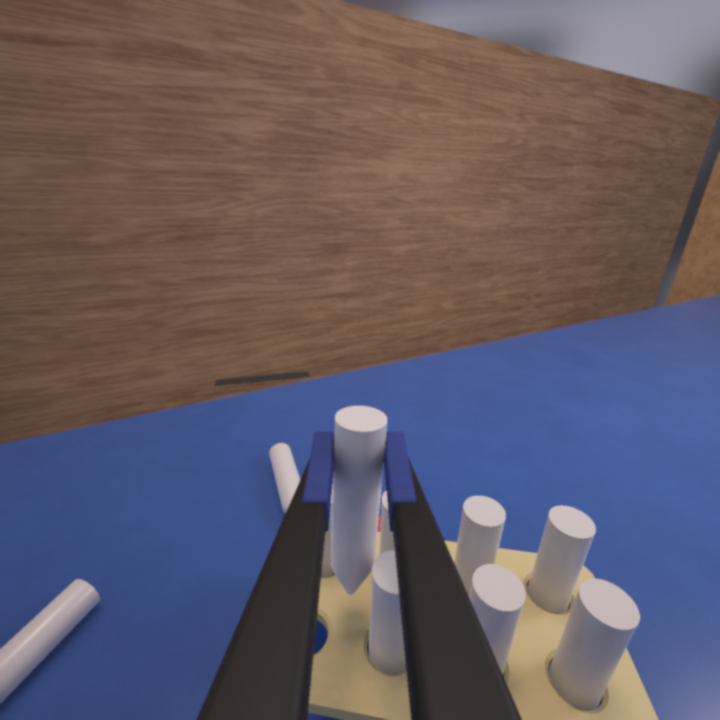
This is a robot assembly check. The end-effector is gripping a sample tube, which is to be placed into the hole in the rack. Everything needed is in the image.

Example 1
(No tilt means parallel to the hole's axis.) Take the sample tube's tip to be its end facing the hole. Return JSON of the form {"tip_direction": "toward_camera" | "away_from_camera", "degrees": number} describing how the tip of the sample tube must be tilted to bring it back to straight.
{"tip_direction": "away_from_camera", "degrees": 2.8}
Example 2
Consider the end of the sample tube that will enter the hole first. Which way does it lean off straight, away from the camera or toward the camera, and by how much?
Toward the camera, 2.8°
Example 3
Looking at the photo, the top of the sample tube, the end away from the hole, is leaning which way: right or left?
right
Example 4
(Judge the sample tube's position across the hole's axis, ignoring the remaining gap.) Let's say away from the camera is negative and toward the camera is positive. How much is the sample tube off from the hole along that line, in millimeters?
-3.2 mm
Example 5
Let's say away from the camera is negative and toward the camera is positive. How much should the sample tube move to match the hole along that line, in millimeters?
+3.2 mm
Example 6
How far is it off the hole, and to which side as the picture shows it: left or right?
20.1 mm to the right
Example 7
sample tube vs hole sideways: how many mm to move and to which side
20.1 mm, left
